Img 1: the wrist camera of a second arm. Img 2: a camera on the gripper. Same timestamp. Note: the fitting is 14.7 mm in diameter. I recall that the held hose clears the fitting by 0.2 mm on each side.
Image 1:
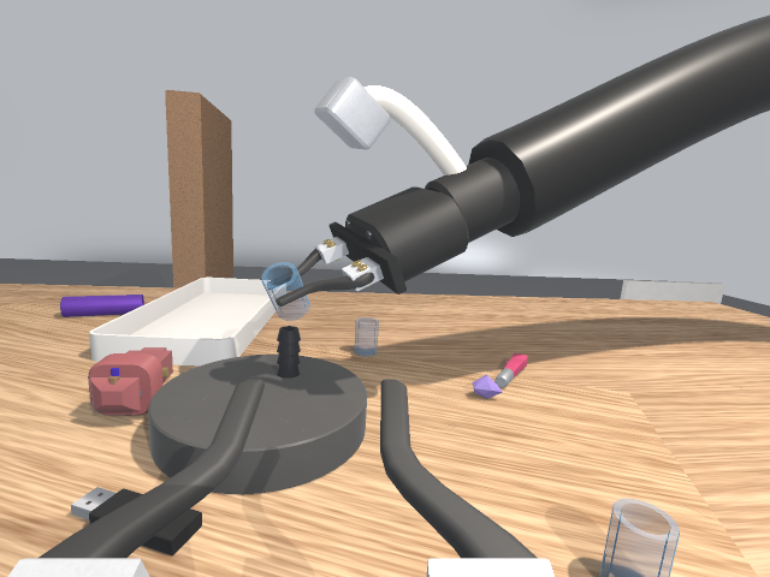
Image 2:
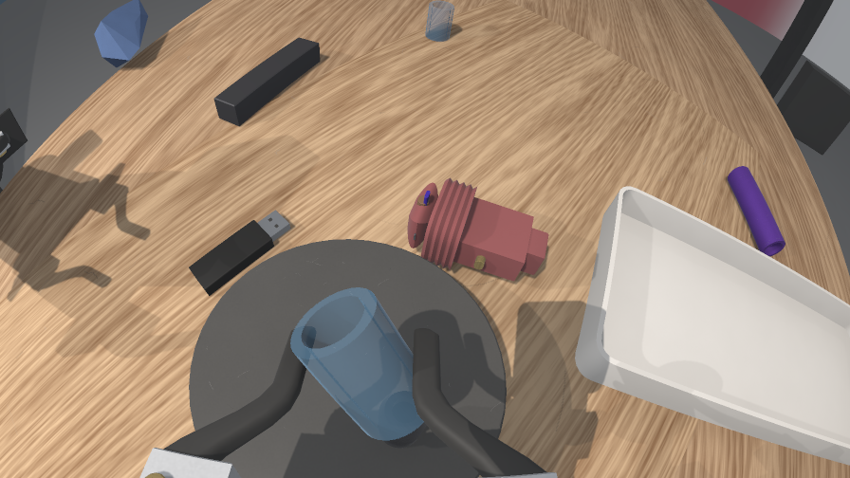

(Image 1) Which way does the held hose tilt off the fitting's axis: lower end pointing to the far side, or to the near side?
far side
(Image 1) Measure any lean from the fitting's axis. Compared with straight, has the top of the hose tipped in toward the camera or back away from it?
It has tipped 36 degrees in toward the camera.
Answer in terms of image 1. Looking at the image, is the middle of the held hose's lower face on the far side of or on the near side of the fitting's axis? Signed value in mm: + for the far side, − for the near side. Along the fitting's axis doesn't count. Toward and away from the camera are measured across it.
-2
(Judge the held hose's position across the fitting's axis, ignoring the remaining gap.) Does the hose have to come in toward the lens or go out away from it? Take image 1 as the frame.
out
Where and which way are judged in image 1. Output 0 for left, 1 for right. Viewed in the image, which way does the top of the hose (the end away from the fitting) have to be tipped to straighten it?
1
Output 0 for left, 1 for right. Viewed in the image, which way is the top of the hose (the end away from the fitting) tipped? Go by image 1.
0
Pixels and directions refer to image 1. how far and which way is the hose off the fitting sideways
2 mm right
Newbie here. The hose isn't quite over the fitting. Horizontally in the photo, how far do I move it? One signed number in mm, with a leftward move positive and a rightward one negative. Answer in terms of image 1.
+2 mm
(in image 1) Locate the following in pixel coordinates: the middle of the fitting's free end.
x=289, y=328
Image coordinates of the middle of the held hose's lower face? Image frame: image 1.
x=293, y=307
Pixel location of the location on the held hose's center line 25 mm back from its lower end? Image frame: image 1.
x=282, y=280
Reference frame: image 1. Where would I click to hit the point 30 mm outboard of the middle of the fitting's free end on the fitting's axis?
x=289, y=281
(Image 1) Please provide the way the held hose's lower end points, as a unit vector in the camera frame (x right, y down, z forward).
[0.09, 0.64, 0.76]
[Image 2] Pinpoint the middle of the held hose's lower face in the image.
x=396, y=405
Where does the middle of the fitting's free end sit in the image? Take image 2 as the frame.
x=405, y=410
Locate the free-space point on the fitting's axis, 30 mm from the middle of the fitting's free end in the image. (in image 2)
x=415, y=382
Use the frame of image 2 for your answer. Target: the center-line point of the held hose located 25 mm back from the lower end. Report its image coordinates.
x=343, y=337
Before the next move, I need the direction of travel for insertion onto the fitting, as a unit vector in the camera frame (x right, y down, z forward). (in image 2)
[-0.11, 0.57, 0.81]
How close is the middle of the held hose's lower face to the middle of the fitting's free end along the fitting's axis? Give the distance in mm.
14 mm
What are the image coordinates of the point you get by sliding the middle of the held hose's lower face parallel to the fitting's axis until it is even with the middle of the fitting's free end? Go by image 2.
x=394, y=416
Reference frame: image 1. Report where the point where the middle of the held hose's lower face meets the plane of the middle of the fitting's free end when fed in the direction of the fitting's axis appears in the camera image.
x=293, y=329
